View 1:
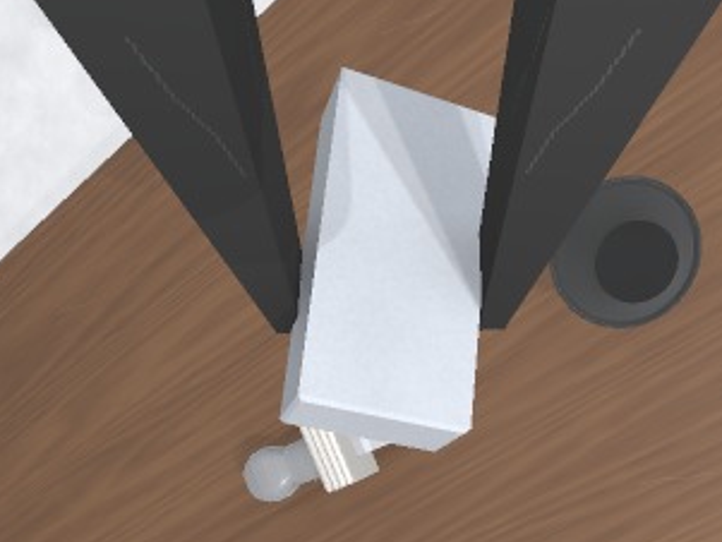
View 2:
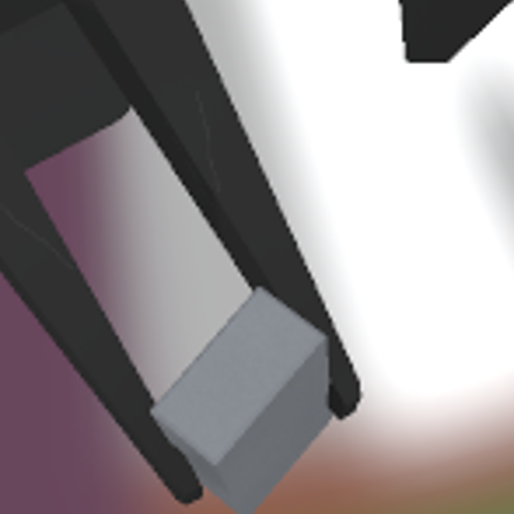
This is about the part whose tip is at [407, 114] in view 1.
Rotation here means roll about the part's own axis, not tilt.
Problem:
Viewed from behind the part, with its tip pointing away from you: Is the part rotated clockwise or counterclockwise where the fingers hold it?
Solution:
clockwise
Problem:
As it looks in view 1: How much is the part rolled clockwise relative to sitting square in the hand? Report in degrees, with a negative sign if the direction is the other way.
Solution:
+19
